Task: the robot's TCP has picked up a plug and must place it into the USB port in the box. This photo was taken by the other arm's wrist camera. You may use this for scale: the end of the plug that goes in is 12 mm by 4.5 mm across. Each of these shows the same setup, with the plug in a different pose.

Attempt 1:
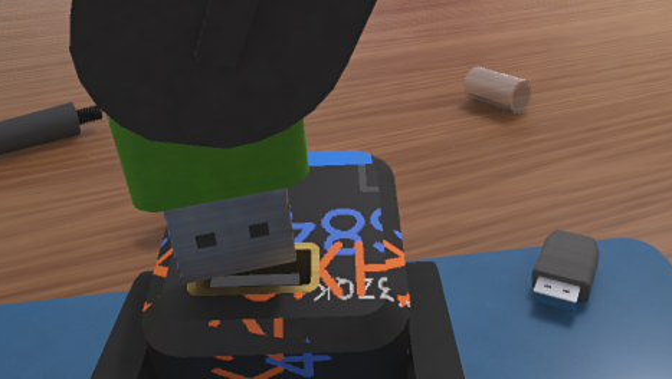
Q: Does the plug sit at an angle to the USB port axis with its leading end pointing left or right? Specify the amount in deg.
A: right, 1°
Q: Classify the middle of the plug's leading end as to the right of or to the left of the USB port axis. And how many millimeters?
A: left, 1.5 mm
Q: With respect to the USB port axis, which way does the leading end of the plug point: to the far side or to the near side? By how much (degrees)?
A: near side, 2°
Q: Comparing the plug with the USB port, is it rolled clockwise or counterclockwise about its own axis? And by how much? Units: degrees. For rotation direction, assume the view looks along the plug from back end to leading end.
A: counterclockwise, 11°

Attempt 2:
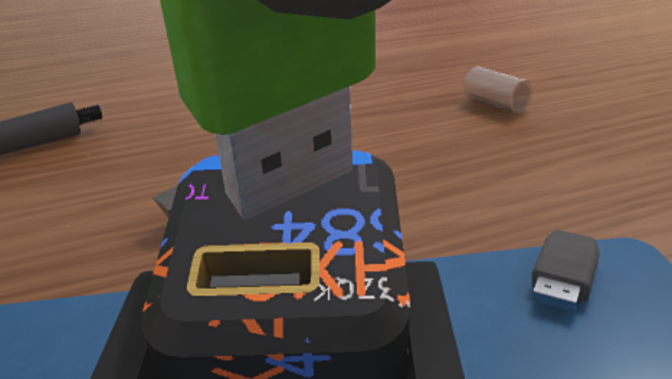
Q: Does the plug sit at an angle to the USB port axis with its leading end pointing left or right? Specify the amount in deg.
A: 0°
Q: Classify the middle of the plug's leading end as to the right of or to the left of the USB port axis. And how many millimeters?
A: right, 4.7 mm
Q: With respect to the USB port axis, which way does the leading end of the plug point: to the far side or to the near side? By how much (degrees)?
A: far side, 1°
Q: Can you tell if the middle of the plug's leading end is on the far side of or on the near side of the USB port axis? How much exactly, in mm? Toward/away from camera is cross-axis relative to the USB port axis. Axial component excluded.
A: near side, 1.1 mm
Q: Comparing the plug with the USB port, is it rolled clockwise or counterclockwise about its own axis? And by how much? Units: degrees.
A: counterclockwise, 31°

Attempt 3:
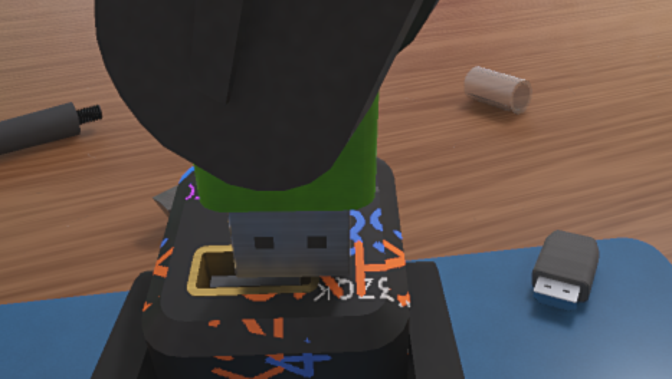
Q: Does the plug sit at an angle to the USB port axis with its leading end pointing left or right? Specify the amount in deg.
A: left, 2°
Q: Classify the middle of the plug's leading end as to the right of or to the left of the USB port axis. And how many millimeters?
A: right, 4.2 mm
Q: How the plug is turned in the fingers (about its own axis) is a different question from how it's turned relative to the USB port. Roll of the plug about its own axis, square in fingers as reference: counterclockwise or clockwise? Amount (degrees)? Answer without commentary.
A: counterclockwise, 25°
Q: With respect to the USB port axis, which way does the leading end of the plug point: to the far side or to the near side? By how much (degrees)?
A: far side, 2°
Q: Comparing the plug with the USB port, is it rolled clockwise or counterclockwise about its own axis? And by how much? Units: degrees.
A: 0°

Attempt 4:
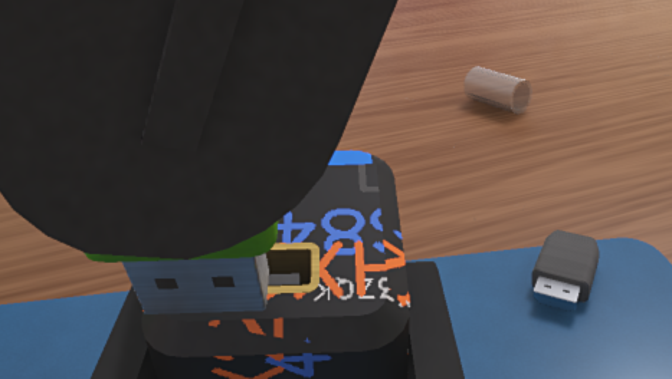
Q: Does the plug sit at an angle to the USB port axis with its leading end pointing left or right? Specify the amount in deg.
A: right, 2°
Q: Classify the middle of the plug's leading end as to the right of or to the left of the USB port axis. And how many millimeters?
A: left, 5.1 mm
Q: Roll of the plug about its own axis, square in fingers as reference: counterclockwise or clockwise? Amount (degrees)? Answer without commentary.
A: clockwise, 16°
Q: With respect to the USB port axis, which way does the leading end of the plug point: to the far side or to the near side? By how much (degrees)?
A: far side, 7°
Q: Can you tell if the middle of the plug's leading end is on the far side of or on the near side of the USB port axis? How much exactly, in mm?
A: near side, 3.6 mm
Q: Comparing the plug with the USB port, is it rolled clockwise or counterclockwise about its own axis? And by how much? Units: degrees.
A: 0°

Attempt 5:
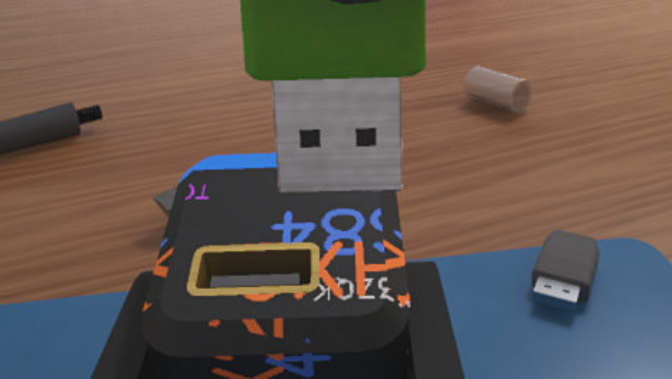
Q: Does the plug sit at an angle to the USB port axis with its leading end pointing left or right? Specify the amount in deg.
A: left, 2°
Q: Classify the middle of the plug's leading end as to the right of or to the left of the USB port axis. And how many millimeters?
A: right, 9.7 mm
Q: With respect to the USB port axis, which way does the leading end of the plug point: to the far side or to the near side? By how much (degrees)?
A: near side, 18°
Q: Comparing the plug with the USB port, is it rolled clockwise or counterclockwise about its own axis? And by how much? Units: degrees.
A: clockwise, 1°

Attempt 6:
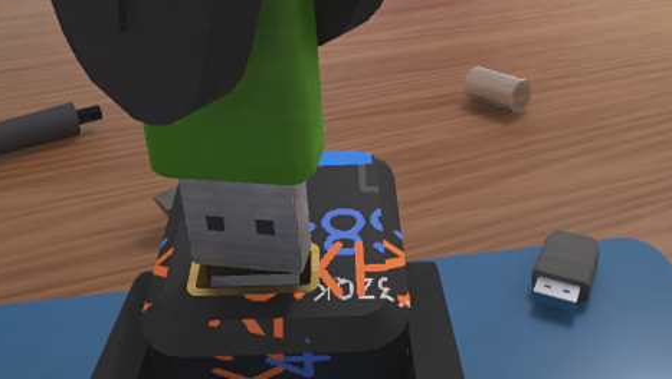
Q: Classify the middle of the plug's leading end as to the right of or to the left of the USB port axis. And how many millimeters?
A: 0.0 mm
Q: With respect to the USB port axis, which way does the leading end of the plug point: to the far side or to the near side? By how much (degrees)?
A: near side, 10°
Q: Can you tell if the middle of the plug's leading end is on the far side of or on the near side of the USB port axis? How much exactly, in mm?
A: near side, 0.1 mm
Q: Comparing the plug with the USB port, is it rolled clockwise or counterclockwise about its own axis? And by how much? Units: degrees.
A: clockwise, 11°

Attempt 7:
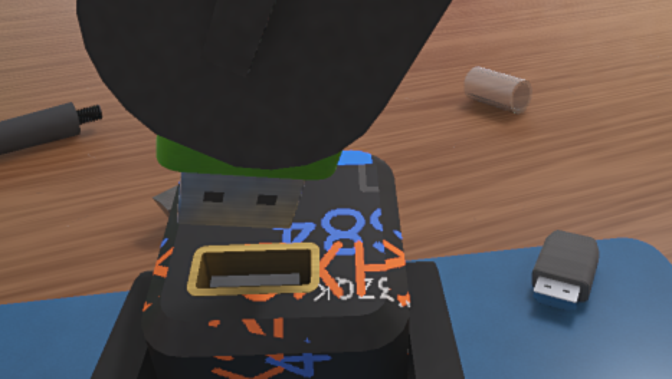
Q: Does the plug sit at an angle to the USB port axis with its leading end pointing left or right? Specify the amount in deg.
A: left, 11°
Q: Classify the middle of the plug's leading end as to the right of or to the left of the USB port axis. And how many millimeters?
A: left, 1.0 mm
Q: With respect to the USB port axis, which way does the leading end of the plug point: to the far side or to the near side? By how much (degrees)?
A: far side, 15°
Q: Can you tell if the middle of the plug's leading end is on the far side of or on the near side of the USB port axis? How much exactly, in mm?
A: far side, 3.2 mm
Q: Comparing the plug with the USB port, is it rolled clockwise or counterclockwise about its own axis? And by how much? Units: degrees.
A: counterclockwise, 4°

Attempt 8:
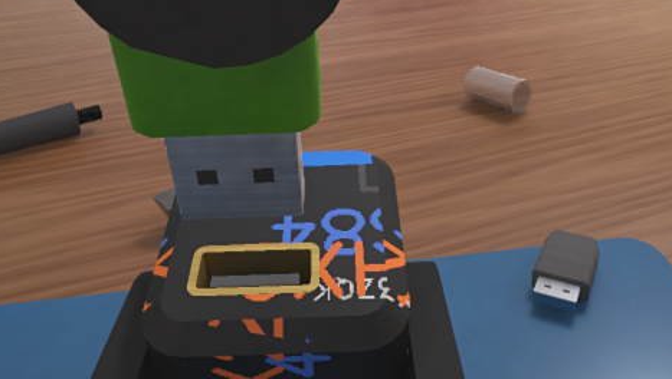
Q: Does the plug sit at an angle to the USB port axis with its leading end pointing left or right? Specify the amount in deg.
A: 0°
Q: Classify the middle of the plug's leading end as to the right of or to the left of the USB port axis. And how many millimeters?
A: 0.0 mm
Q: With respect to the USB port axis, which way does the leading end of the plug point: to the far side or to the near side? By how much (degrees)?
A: 0°
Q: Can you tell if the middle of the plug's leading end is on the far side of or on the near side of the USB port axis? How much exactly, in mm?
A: 0.0 mm
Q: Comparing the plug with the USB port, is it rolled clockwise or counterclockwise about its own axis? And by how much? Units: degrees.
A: 0°
